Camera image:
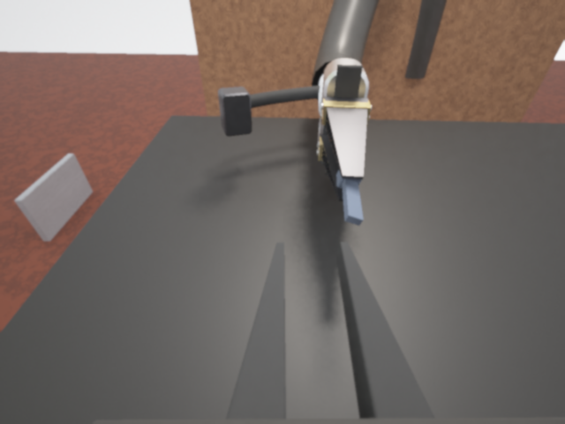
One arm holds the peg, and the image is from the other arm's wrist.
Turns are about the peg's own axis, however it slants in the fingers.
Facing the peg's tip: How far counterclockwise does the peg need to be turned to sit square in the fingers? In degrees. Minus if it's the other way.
17
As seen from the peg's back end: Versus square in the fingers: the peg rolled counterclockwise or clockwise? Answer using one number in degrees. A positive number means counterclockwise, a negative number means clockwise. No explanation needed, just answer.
17
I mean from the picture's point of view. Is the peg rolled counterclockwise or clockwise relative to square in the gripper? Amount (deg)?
17 degrees clockwise
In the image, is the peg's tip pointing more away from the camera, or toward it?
Toward
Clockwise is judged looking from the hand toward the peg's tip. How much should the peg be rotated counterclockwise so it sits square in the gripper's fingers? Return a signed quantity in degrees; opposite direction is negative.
-17
